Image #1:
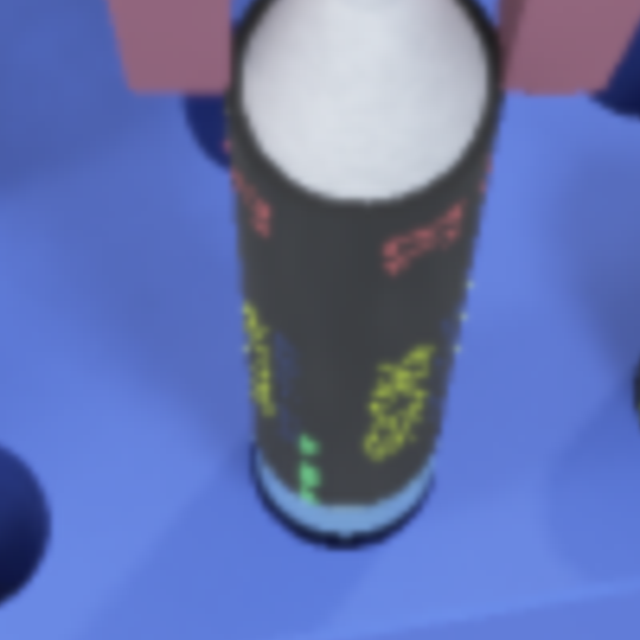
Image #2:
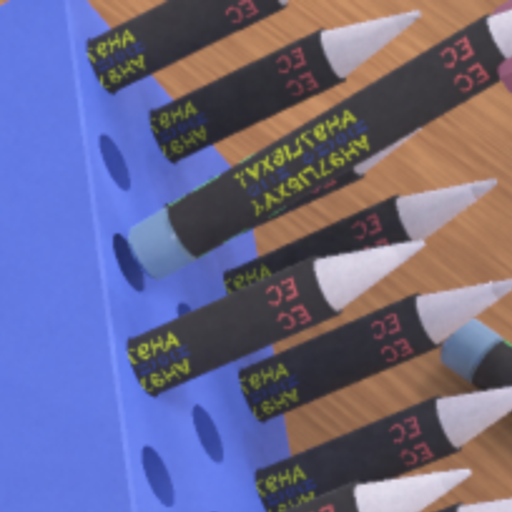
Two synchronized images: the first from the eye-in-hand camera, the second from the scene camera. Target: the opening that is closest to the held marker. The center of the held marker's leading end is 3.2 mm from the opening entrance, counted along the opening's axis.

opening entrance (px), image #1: (343, 460)
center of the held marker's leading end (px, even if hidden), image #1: (345, 446)
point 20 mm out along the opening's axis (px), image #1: (358, 367)
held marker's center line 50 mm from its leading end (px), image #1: (355, 256)
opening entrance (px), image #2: (128, 262)
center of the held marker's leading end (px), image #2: (142, 256)
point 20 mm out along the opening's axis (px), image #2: (219, 220)
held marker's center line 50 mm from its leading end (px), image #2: (363, 124)
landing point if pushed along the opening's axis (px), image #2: (128, 262)
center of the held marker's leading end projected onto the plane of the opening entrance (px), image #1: (343, 460)

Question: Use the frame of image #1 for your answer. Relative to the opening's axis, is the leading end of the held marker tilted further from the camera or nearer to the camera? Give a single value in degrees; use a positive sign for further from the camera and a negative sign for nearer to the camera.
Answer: 6

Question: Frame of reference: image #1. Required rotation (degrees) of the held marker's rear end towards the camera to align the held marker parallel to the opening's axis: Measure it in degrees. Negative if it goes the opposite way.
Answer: -6

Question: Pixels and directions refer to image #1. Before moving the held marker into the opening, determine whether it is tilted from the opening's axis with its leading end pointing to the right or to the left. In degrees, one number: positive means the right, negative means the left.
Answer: 1

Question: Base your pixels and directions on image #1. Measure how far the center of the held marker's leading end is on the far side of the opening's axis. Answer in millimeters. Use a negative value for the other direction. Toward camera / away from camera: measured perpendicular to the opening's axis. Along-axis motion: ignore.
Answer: 0.0
